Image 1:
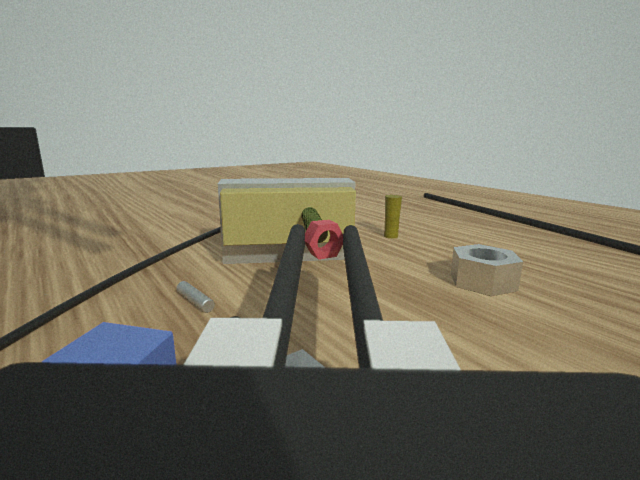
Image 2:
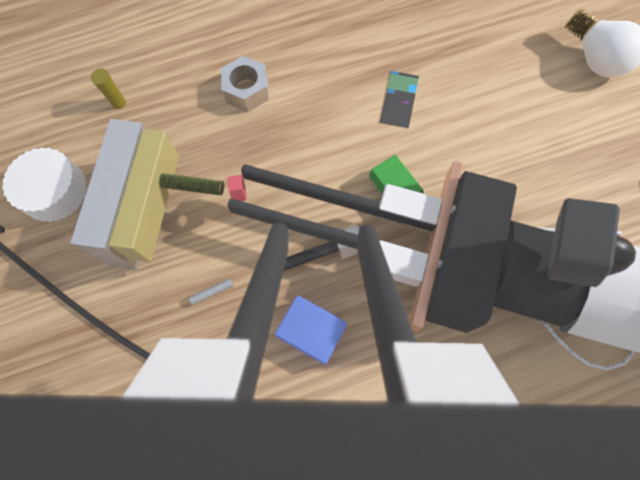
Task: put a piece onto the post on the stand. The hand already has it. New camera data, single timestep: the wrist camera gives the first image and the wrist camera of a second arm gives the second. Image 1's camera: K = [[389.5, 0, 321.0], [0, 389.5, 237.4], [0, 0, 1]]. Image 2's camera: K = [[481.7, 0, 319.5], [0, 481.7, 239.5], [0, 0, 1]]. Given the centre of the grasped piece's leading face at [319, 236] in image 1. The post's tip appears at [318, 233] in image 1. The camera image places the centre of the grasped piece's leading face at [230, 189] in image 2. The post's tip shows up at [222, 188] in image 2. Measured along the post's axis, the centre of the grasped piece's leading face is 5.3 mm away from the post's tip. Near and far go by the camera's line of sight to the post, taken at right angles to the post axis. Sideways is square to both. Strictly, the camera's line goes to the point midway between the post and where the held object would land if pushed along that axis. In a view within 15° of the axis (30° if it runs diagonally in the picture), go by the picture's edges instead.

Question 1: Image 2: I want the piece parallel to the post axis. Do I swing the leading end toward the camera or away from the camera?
Away
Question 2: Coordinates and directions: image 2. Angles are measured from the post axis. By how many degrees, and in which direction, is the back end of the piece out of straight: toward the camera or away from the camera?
6°, away from the camera
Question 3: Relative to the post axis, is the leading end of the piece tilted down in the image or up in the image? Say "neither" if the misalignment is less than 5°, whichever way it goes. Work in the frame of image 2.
Down
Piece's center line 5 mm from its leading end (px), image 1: [324, 239]
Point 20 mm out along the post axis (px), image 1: [324, 246]
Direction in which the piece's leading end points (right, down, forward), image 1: [-0.44, -0.24, 0.86]
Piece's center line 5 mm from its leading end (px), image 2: [238, 188]
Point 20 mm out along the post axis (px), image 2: [253, 192]
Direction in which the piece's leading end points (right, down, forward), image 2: [-0.99, 0.17, -0.02]
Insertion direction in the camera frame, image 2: [-0.99, -0.14, 0.06]
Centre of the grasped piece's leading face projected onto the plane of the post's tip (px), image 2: [222, 188]
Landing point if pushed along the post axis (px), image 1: [318, 233]
